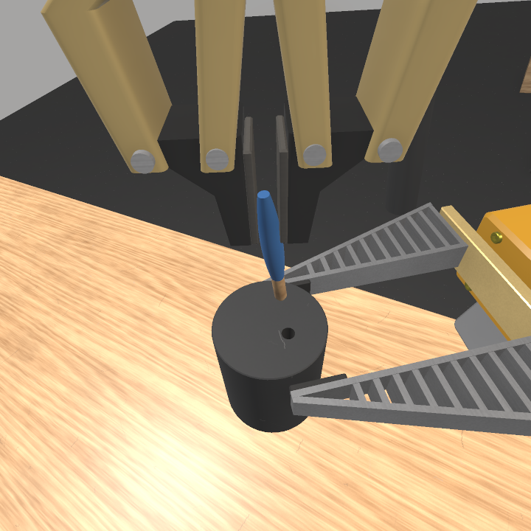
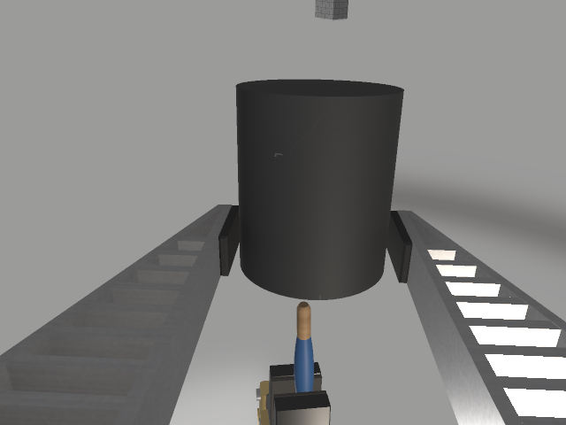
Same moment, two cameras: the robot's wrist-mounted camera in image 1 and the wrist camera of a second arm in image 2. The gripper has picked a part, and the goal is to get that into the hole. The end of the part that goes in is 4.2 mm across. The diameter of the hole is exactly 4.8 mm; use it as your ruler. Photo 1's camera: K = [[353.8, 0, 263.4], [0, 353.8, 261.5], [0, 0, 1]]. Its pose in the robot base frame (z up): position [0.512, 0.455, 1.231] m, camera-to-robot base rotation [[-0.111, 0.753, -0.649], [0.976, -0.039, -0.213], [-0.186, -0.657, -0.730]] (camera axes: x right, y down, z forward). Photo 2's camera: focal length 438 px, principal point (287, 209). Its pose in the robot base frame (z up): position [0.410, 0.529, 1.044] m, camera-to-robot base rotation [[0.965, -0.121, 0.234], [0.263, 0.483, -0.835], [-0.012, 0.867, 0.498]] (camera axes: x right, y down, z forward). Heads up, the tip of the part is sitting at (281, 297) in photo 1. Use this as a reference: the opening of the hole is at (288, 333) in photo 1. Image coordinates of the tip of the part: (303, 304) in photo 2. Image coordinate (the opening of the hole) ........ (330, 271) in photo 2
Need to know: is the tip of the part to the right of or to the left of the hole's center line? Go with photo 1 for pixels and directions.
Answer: Left
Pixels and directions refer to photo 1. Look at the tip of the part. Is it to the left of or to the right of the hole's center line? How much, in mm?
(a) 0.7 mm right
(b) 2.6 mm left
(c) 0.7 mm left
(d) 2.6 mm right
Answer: b
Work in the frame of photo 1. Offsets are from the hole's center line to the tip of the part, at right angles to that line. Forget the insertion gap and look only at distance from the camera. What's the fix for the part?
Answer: Move it toward the camera.
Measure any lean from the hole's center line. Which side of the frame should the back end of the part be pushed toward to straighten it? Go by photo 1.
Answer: Right
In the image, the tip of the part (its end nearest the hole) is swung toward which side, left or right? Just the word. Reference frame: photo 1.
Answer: right
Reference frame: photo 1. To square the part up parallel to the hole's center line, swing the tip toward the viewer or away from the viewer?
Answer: Toward
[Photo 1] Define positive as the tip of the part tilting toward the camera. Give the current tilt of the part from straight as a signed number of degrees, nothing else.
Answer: -3
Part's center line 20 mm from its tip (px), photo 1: (274, 259)
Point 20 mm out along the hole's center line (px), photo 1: (288, 298)
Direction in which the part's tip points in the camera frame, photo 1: [0.13, 0.64, 0.75]
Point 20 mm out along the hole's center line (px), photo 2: (326, 330)
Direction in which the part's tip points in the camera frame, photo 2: [-0.02, -0.89, -0.46]
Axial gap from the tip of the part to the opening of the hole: 11.9 mm
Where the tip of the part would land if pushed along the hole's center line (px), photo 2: (304, 269)
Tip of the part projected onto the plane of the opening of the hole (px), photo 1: (281, 317)
